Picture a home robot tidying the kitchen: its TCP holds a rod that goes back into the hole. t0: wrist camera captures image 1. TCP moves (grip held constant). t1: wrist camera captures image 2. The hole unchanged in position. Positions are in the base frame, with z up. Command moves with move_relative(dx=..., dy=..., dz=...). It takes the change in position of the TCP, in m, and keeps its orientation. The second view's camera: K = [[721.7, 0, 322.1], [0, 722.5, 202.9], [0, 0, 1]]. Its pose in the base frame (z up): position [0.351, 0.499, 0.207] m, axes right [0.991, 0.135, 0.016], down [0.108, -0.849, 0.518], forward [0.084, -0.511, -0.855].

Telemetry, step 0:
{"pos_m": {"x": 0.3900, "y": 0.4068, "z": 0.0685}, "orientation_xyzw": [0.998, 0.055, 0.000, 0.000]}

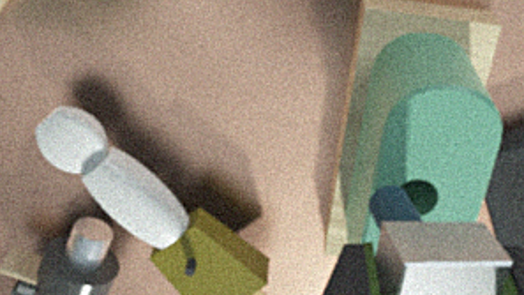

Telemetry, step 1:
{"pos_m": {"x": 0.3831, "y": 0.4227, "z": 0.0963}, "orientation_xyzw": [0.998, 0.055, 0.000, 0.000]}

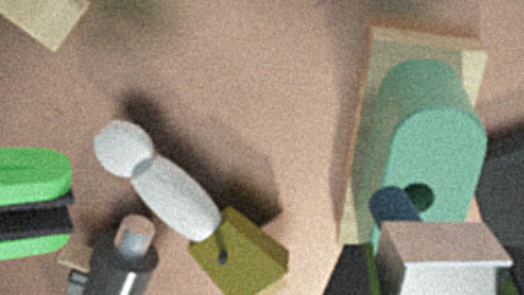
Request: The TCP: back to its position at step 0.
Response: move_relative(dx=0.0069, dy=-0.0159, dz=-0.0278)
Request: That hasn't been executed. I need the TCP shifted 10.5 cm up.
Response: move_relative(dx=0.0000, dy=0.0000, dz=0.1050)
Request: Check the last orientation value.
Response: [0.998, 0.055, 0.000, 0.000]
